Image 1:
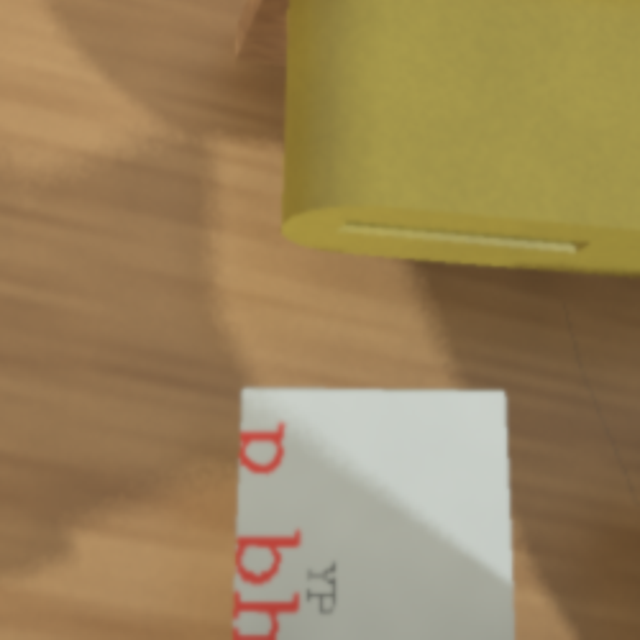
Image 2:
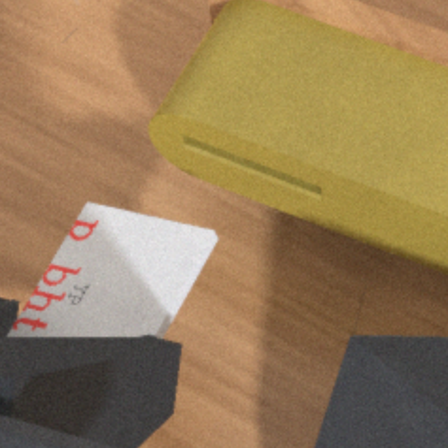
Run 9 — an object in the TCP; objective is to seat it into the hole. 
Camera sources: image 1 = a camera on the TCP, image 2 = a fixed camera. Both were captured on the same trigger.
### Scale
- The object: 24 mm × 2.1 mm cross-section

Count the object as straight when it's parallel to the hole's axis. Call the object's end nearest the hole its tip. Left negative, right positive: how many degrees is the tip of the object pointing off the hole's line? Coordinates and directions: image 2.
-1.7°
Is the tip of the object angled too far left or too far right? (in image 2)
Too far left
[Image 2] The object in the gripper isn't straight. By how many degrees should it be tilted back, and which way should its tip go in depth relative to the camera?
2.2°, tip away from the camera
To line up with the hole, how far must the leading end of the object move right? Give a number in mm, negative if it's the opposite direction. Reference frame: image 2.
8.7
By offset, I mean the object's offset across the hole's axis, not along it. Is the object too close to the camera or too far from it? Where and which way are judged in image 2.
Too far
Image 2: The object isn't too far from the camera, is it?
Yes, it is.
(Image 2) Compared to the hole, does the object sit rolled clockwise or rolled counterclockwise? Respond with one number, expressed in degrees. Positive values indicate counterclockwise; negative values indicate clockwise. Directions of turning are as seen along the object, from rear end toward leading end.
15.1
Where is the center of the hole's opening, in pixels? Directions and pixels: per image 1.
[465, 237]
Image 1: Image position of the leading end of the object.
[373, 390]
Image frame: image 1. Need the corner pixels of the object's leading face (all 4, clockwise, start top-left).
[242, 387], [504, 389], [502, 392], [244, 390]
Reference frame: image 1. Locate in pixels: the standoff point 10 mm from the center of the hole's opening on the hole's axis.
[469, 338]
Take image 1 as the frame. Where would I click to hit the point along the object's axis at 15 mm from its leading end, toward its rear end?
[373, 567]
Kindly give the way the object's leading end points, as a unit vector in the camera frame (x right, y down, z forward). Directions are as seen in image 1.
[0.01, -0.92, 0.40]
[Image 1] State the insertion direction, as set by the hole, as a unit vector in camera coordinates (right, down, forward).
[0.01, -0.90, 0.44]
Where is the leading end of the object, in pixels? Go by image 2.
[152, 219]
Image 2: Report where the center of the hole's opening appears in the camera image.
[249, 166]
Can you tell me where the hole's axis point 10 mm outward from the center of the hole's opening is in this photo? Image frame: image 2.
[220, 213]
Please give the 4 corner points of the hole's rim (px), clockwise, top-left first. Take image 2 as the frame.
[180, 135], [318, 188], [319, 197], [182, 145]
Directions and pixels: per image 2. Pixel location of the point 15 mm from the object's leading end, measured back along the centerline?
[108, 295]
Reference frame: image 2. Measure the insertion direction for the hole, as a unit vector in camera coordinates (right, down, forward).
[0.44, -0.75, 0.50]
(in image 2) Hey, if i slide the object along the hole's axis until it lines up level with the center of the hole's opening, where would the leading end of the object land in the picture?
[197, 147]
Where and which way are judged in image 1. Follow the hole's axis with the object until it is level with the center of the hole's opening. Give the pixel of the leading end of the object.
[373, 230]
